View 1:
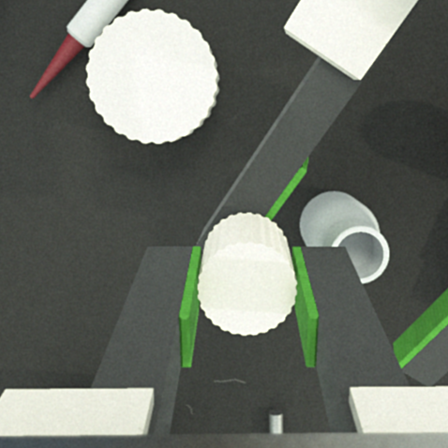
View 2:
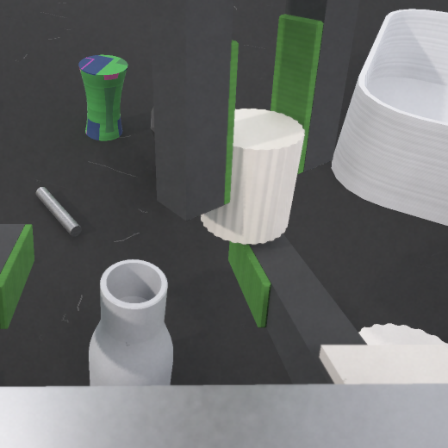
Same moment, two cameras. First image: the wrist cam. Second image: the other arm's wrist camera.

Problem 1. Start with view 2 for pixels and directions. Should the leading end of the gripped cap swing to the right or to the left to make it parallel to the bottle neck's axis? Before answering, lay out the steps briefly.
Leading end at (243, 218)
20 mm back along its center line: (252, 150)
If it were straight, that would be at (257, 153)
The difference has a component of 5.1 px to the left
At about 4.23 px/mm, that's 5.1 / 4.23 = 1.2 mm
Its back end leans asin(1.2 / 20) = 3° that way, so its leading end points to the right
=> left
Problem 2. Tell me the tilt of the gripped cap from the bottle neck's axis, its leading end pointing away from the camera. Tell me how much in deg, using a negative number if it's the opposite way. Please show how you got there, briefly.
If it were straight, the gripped cap would be seen about 52° from end-on
It's seen about 56° from end-on
Its back end leans 56 - 52 = 4° further from the camera, so its leading end points nearer to the camera
=> -4
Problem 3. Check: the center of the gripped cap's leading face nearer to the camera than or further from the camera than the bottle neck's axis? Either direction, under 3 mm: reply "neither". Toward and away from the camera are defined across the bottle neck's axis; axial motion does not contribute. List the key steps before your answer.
View 2: leading end at (243, 218), bottle neck at (134, 282)
View 1: leading end at (246, 253), bottle neck at (359, 255)
Let g be the gap along the axis, d the offset away from view 2's camera, and s the offset to the right in view 2
s ≈ 25.6 mm
In view 2 it looks 17.9 mm out along the axis: 0.69 g + 0.72 d - 0.1 s = 17.9
In view 1 it looks -22.5 mm across the axis (right is positive): -0.99 d - 0.1 s = -22.5
Solving: g = 8.6 mm, d = 20.1 mm
=> further
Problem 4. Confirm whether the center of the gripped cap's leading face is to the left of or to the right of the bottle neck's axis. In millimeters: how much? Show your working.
Leading end at (243, 218), bottle neck at (134, 282)
Gap along the axis ≈ 9.0 mm
Pushed straight on, it lands at (238, 243)
Its miss has a component of 98.0 px to the right
Scale that way ≈ 3.83 px/mm
Offset = 98.0 / 3.83 = 25.6 mm
=> 25.6 mm right
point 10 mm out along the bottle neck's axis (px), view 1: (367, 264)
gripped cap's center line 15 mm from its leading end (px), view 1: (246, 273)
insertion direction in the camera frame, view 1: [-0.03, -0.20, 0.98]
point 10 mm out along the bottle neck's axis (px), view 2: (135, 253)
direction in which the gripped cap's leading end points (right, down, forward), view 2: [0.01, 0.82, 0.57]
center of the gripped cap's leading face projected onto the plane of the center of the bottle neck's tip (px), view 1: (246, 246)
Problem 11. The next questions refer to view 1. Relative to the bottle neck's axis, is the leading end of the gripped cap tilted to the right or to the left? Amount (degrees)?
0 degrees
